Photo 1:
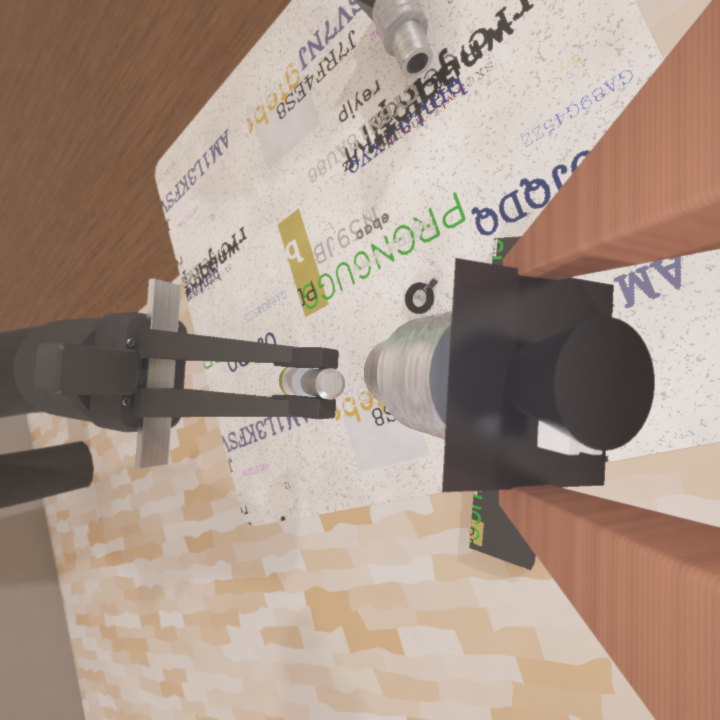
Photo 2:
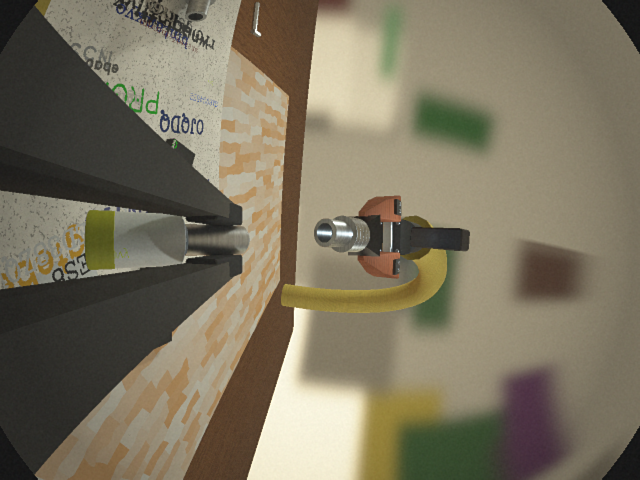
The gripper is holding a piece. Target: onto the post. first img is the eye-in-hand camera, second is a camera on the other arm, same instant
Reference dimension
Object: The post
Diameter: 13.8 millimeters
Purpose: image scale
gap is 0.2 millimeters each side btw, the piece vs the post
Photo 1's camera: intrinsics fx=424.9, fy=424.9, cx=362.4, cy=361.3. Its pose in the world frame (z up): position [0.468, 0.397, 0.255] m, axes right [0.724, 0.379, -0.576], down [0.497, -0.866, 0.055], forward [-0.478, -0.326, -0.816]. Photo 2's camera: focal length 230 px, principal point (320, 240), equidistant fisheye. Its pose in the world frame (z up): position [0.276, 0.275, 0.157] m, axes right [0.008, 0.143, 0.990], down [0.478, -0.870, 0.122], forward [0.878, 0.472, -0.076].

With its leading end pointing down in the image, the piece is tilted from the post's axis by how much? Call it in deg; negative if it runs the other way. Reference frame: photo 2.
-1
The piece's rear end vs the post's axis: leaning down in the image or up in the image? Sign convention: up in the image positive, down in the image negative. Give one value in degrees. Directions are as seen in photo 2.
-1
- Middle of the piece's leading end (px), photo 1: (395, 372)
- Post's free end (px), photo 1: (331, 383)
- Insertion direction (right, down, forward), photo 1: [-0.35, 0.02, 0.94]
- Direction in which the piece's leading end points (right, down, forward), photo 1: [-0.34, 0.00, 0.94]
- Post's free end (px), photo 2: (244, 239)
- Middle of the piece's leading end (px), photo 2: (324, 232)
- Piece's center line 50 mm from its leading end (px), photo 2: (359, 235)
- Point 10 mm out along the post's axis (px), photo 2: (260, 239)
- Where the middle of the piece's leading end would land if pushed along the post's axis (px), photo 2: (244, 229)
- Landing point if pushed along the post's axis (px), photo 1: (332, 372)
